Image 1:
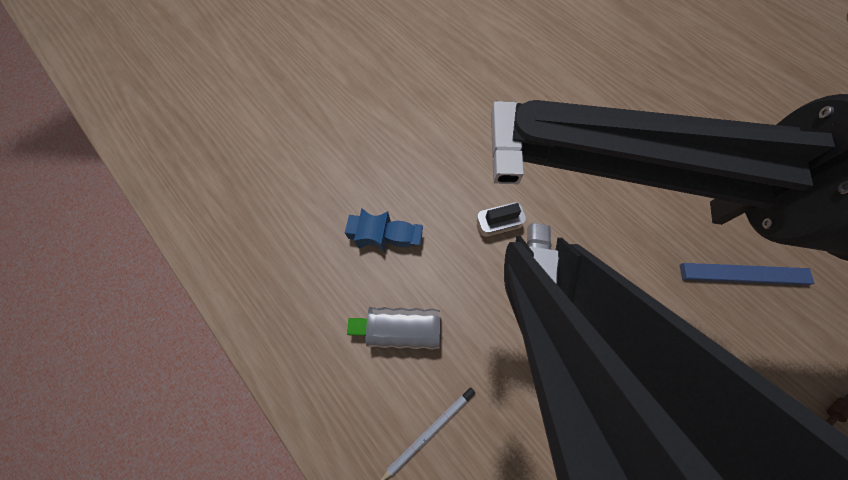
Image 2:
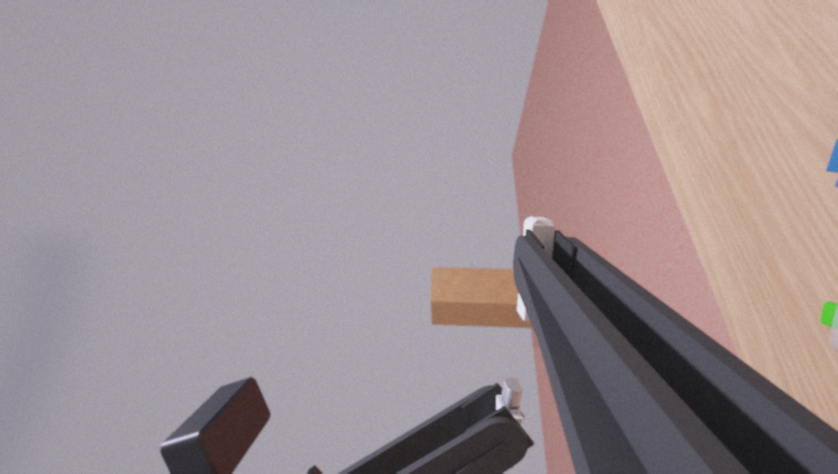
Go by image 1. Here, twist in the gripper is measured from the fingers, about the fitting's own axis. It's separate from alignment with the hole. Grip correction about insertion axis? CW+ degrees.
-6°

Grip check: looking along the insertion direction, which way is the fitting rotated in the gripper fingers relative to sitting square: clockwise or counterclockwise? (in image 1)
Clockwise

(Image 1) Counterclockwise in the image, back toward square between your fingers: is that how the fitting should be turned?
Yes

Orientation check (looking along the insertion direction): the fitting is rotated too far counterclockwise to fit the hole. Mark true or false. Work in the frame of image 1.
False

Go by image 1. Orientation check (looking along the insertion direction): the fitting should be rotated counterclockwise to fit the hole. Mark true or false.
True

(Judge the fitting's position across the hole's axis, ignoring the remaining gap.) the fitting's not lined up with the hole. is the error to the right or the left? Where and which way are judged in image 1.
to the right

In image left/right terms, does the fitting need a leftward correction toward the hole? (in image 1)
Yes

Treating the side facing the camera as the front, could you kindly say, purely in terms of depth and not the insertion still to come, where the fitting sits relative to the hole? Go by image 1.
In front of it

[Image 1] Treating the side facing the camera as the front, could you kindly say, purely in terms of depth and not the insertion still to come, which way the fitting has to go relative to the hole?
Toward the back

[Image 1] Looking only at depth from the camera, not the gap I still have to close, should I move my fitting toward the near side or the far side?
Toward the far side.

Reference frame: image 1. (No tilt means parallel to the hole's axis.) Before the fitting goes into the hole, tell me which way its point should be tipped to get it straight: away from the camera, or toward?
Toward

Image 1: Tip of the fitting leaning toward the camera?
No

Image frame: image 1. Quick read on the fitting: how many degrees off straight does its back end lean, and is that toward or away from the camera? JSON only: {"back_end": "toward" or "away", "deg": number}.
{"back_end": "toward", "deg": 4}

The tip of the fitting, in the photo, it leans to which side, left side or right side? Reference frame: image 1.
right

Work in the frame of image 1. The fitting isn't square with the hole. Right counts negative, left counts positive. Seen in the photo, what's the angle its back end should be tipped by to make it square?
-4°

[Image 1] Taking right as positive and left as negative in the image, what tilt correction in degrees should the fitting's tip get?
-4°
